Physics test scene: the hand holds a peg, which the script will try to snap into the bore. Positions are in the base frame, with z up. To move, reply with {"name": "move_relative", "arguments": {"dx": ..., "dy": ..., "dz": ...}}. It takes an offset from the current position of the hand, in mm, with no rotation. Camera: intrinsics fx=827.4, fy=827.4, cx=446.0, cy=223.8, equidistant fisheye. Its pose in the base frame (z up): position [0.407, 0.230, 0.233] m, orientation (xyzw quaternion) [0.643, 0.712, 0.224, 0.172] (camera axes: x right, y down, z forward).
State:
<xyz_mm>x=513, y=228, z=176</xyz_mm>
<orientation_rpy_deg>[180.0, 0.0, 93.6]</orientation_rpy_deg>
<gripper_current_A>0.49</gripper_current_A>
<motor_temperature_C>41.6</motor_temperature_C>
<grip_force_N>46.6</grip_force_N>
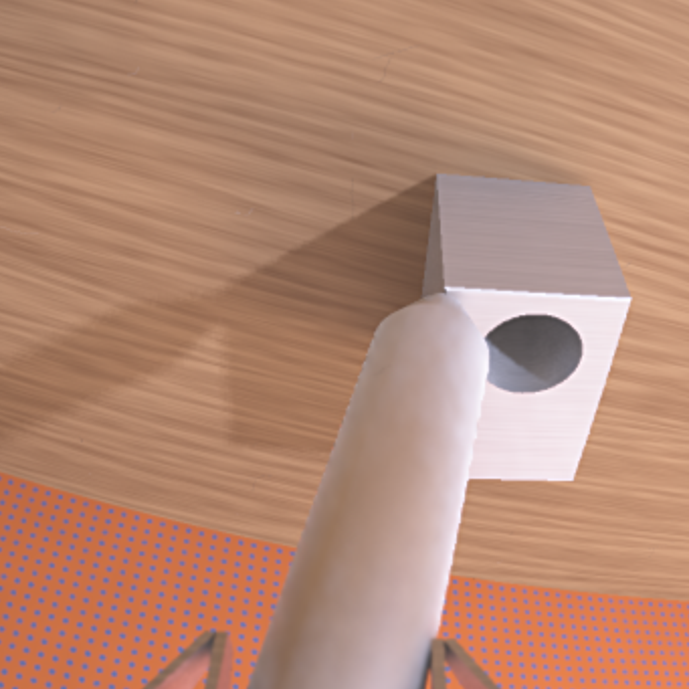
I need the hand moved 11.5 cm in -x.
{"name": "move_relative", "arguments": {"dx": -115, "dy": 0, "dz": 0}}
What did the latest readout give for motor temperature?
41.6 C
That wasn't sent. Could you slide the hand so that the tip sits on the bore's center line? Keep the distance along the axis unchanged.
{"name": "move_relative", "arguments": {"dx": 12, "dy": 21, "dz": 0}}
